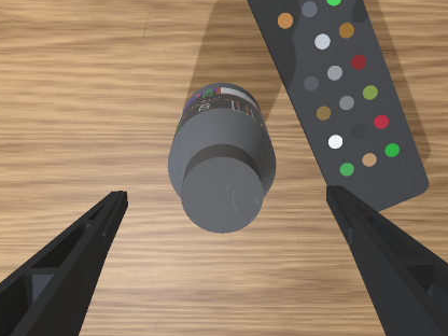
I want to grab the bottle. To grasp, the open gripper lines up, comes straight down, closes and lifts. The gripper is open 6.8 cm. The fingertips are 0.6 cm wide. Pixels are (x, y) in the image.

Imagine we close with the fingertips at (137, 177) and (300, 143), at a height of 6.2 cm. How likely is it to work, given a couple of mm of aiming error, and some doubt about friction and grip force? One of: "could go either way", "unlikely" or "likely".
likely
